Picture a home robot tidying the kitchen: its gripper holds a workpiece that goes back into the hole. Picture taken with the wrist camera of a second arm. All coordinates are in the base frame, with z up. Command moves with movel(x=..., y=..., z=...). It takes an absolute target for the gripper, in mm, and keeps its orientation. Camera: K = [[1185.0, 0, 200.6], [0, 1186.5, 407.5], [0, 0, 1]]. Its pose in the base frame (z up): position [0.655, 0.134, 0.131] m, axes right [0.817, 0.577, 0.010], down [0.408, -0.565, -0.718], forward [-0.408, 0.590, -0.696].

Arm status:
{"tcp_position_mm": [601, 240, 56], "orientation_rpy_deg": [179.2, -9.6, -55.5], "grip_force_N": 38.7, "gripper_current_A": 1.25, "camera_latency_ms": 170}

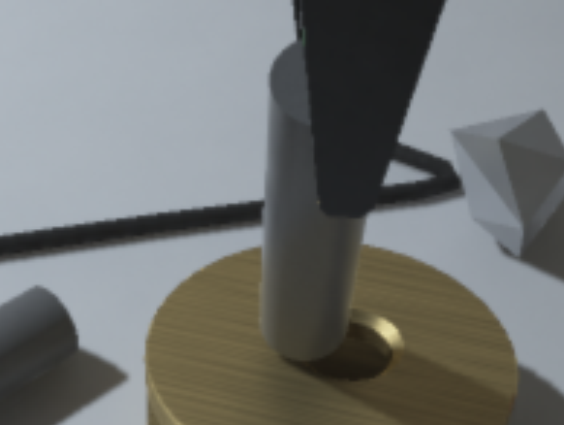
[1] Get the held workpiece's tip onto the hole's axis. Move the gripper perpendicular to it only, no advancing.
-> movel(x=607, y=243, z=56)

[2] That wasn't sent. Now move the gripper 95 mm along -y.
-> movel(x=601, y=145, z=56)
